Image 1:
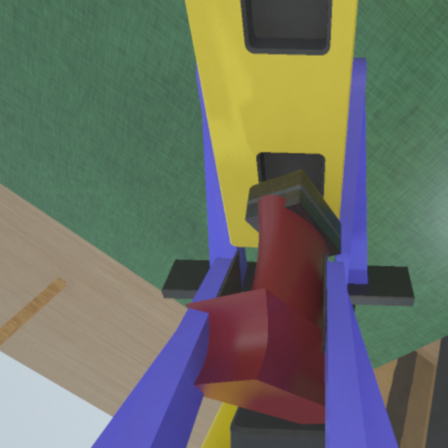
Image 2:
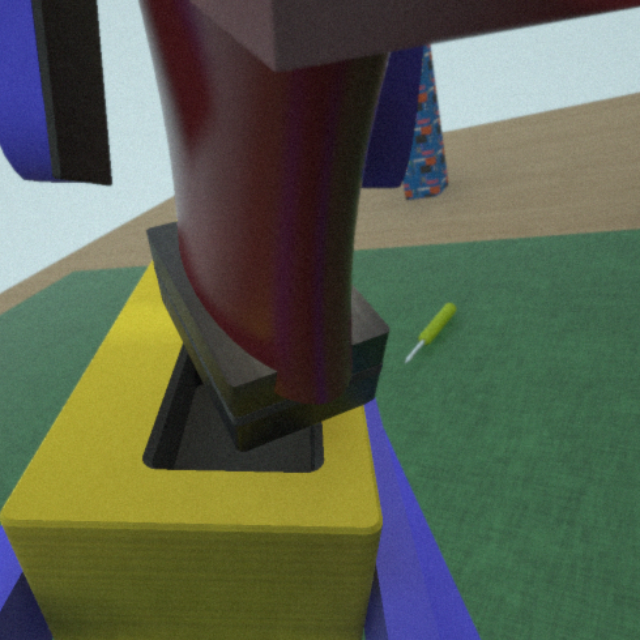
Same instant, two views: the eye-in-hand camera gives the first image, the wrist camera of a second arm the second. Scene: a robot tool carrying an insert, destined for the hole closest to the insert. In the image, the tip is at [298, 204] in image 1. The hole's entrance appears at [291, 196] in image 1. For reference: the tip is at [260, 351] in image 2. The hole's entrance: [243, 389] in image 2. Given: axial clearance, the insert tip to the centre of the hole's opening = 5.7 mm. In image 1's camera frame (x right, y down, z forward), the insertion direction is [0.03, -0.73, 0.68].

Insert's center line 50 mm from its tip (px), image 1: [288, 353]
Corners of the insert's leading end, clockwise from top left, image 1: [251, 185], [301, 168], [339, 220], [295, 232]
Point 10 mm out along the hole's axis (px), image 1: [289, 214]
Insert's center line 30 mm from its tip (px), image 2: [250, 128]
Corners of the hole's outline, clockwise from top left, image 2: [191, 334], [311, 337], [316, 467], [148, 463]
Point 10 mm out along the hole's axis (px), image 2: [240, 327]
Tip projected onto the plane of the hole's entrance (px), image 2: [261, 385]
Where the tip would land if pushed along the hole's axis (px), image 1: [299, 194]
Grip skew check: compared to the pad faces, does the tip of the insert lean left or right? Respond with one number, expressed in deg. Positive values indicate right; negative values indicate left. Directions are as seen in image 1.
0.1
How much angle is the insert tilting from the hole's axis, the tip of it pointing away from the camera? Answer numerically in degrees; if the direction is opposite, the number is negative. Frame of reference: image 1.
-15.0
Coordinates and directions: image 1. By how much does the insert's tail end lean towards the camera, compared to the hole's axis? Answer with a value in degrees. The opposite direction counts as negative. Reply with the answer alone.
-15.0
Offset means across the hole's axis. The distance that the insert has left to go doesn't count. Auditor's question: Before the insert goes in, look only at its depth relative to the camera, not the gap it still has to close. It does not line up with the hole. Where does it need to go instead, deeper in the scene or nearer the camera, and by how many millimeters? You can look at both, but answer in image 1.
Deeper in the scene, 1 mm
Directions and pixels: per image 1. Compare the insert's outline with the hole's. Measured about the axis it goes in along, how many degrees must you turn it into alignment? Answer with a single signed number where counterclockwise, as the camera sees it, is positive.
-27.0 degrees
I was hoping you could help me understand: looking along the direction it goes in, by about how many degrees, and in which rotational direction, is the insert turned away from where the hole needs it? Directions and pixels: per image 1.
27.0° counterclockwise
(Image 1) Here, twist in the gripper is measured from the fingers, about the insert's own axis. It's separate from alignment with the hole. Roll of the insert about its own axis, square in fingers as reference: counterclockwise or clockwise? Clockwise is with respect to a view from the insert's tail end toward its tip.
Counterclockwise
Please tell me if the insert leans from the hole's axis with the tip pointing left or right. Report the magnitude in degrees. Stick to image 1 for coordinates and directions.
Left, 1.4°
